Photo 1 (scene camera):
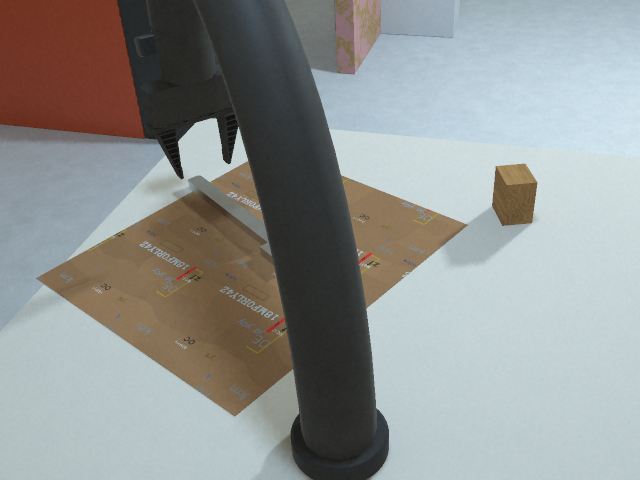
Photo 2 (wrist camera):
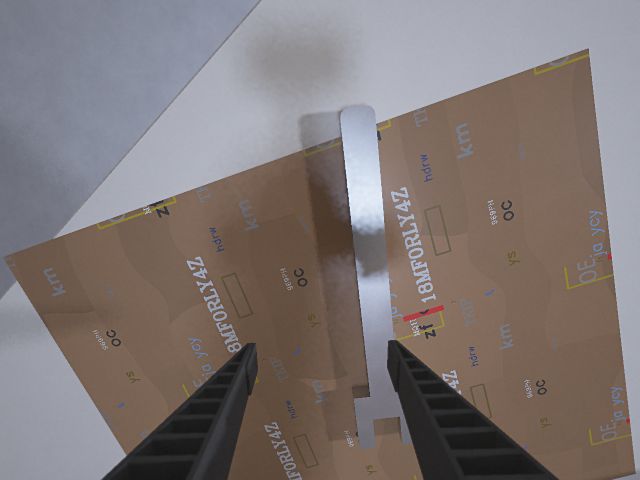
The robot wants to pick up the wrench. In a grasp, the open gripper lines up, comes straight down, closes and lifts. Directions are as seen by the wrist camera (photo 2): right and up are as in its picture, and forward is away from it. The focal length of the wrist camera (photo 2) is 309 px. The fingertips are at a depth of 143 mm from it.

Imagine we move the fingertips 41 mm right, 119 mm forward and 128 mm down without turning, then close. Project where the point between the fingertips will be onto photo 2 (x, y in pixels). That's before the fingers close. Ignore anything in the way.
(369, 453)

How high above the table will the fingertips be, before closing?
5 mm

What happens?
The fingers miss it, and close on air.

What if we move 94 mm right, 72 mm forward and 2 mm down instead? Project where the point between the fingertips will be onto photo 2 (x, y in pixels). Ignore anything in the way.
(457, 319)

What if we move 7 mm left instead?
(308, 355)

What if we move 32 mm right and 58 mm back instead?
(438, 433)

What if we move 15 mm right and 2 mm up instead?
(355, 351)

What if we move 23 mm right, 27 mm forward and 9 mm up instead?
(364, 319)

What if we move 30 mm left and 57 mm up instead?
(256, 231)

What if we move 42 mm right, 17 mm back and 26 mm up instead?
(425, 306)

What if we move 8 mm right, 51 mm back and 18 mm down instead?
(349, 478)
